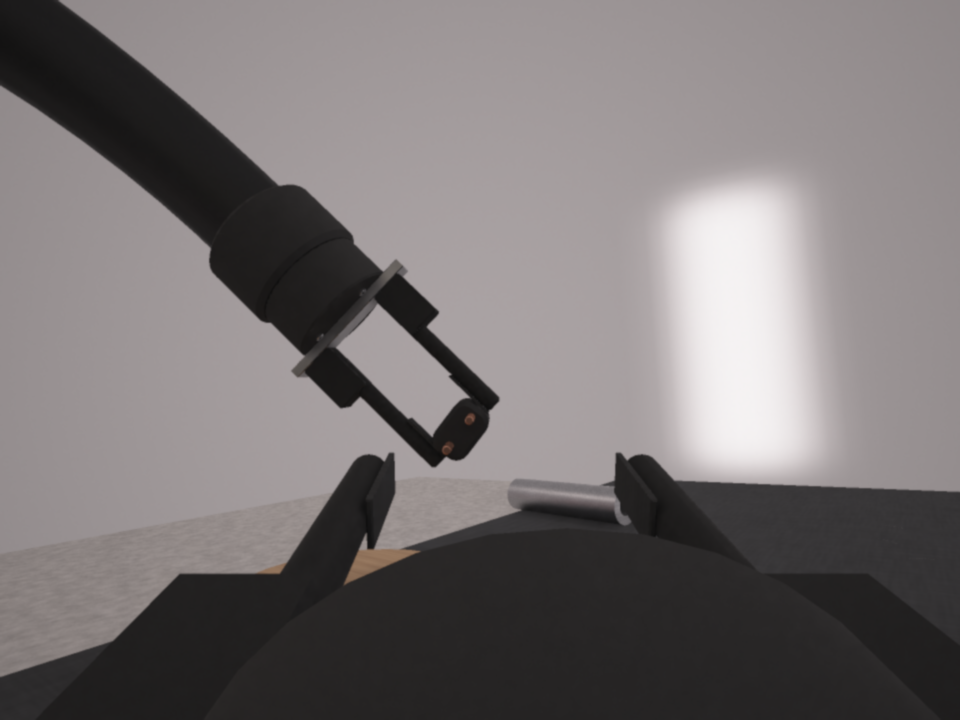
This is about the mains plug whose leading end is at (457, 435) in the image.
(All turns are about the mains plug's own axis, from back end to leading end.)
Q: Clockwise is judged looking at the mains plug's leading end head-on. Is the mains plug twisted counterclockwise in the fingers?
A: yes
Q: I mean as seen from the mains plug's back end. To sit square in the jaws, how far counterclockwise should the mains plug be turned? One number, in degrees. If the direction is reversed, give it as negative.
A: 6
